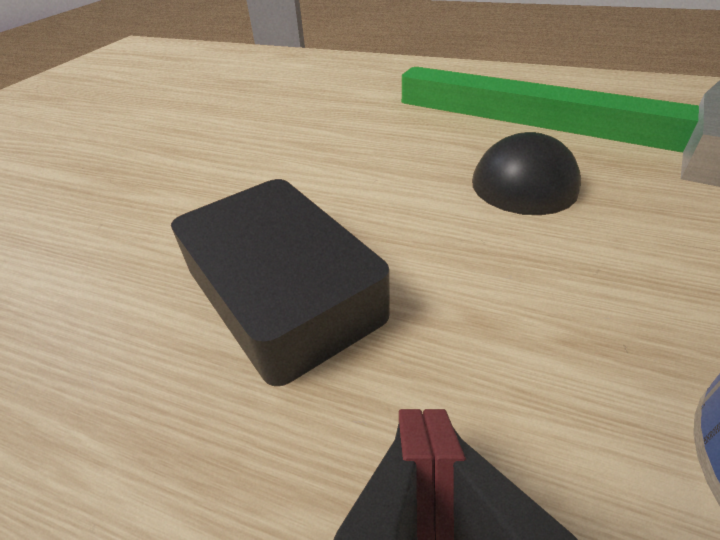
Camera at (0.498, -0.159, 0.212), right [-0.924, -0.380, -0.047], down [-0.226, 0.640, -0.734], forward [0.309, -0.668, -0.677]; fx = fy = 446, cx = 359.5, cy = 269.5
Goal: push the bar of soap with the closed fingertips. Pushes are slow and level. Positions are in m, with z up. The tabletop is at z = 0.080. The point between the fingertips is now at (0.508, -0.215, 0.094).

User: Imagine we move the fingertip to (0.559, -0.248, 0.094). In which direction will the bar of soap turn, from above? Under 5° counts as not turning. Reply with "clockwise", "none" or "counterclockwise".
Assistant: none

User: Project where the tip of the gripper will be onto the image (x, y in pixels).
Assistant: (312, 313)

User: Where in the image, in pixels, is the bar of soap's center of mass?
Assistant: (277, 267)

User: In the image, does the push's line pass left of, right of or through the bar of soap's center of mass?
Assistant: Through it
